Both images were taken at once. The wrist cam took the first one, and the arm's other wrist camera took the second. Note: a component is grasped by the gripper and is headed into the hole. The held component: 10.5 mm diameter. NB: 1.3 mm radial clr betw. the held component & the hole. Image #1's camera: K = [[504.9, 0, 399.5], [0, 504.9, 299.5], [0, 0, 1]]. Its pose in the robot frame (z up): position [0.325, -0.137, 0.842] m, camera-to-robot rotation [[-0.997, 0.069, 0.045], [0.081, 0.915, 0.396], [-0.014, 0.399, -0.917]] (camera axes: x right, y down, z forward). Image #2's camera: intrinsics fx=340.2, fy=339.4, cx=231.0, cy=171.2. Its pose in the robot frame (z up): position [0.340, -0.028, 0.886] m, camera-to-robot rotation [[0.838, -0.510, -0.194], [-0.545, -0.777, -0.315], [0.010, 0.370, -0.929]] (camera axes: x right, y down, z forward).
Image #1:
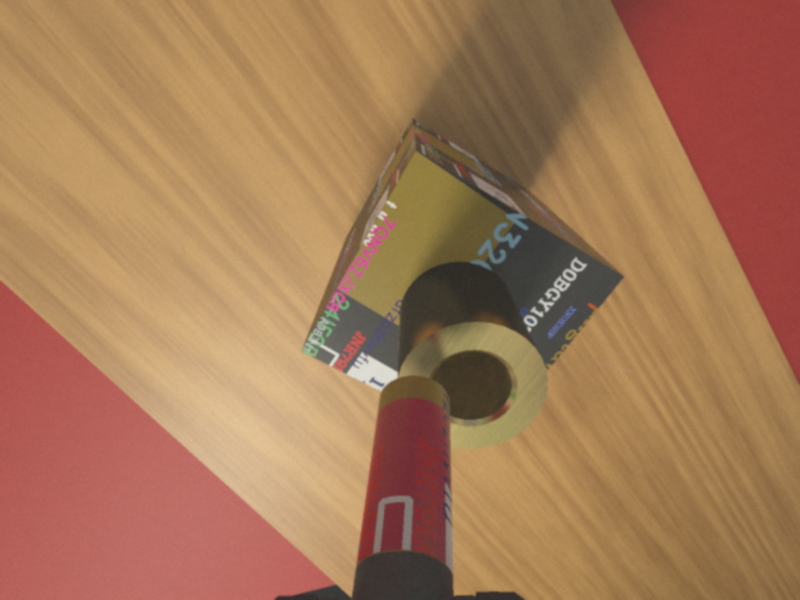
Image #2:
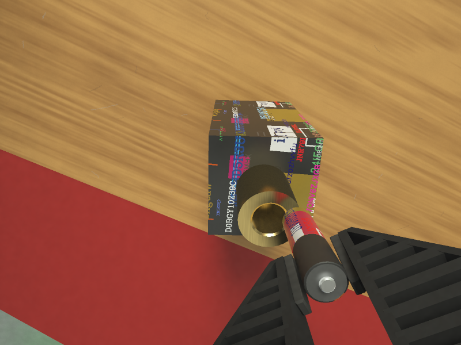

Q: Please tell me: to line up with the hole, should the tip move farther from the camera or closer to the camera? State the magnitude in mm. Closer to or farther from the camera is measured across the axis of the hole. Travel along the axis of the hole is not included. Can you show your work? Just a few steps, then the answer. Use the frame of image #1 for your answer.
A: Image #1: tip at [414, 399], hole at [472, 389]
Image #2: tip at [296, 220], hole at [269, 220]
Let g be the gap along the axis, d the offset away from image #1's camera, and s the offset to the right in image #1
s ≈ -9.0 mm
In image #1 it looks 0.0 mm out along the axis: 0.56 g + 0.82 d + 0.08 s = 0.0
In image #2 it looks 2.3 mm out along the axis: 0.51 g - 0.8 d + 0.33 s = 2.3
Solving: g = 5.7 mm, d = -3.0 mm
So: 3.0 mm farther
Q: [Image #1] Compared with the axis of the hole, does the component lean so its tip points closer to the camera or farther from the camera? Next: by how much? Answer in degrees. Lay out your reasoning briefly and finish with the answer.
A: Tip at [414, 399]
20 mm back along its center line: [407, 524]
If it were straight, that would be at [416, 502]
The difference has a component of 23.4 px farther from the camera
At about 6.58 px/mm, that's 23.4 / 6.58 = 3.6 mm
Its tail end leans asin(3.6 / 20) = 10° that way, so its tip points closer to the camera
So: 10° closer
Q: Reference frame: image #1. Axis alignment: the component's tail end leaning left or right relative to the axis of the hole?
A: Left
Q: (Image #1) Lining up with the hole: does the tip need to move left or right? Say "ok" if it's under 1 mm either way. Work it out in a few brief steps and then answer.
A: Tip at [414, 399], hole at [472, 389]
Gap along the axis ≈ 5.6 mm
Pushed straight in, it lands at [414, 379]
Its miss has a component of 56.3 px left
Scale that way ≈ 6.27 px/mm
Offset = 56.3 / 6.27 = 9.0 mm
So: Right
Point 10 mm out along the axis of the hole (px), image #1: [480, 428]
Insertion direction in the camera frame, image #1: [0.01, -0.40, 0.92]
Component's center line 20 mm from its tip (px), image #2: [307, 242]
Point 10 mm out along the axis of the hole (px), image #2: [272, 234]
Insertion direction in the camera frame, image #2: [-0.01, -0.37, 0.93]
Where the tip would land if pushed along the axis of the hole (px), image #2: [294, 213]
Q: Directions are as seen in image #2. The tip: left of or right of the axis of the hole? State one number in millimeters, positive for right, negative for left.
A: 9.5
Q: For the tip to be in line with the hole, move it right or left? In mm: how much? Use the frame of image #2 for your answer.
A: 9.5 mm left
